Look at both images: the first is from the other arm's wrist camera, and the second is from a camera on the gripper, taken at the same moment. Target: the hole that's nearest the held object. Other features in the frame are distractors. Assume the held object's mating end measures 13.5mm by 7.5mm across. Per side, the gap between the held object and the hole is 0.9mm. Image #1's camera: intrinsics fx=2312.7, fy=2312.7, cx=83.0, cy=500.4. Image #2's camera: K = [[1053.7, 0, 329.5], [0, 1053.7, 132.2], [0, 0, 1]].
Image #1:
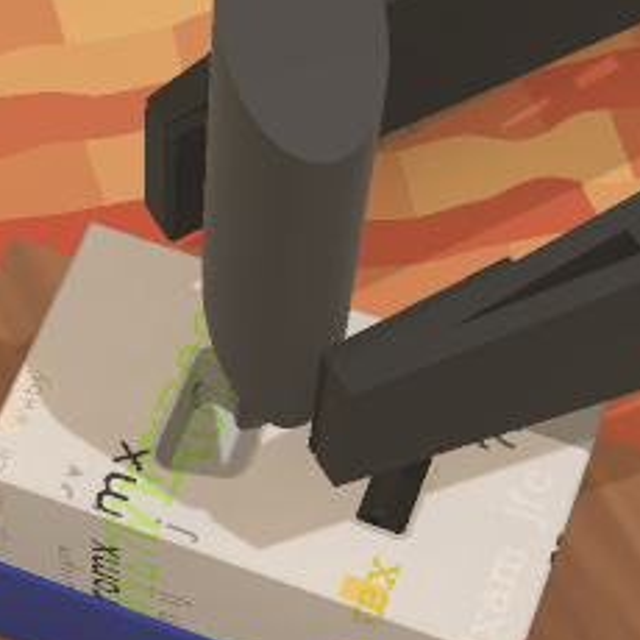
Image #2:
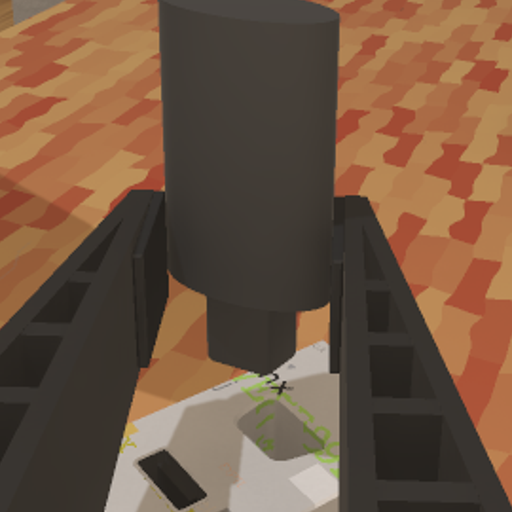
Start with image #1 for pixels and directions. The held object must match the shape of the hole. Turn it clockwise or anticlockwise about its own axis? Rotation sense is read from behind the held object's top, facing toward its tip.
Clockwise
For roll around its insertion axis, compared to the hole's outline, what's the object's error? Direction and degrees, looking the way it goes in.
Counterclockwise 28°
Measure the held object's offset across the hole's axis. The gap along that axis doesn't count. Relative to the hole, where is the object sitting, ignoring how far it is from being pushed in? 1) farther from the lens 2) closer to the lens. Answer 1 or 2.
2
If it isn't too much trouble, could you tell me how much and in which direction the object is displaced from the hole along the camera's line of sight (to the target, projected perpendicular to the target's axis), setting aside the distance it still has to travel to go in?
2.9 mm toward the camera
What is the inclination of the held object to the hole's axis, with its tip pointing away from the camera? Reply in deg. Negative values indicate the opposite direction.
+1
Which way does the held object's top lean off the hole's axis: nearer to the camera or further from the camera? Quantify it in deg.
Nearer, 1 deg
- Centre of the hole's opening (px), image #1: (218, 412)
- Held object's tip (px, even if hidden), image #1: (265, 368)
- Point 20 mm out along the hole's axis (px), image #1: (226, 314)
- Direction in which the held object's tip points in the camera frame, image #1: [0.02, 0.42, 0.91]
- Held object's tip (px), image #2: (247, 355)
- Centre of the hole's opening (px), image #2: (278, 428)
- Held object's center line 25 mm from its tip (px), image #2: (247, 210)
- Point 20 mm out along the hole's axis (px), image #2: (280, 324)
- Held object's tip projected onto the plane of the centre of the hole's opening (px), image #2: (247, 434)
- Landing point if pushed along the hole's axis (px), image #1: (257, 441)
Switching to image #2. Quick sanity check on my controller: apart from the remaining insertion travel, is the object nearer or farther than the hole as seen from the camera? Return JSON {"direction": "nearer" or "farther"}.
{"direction": "nearer"}
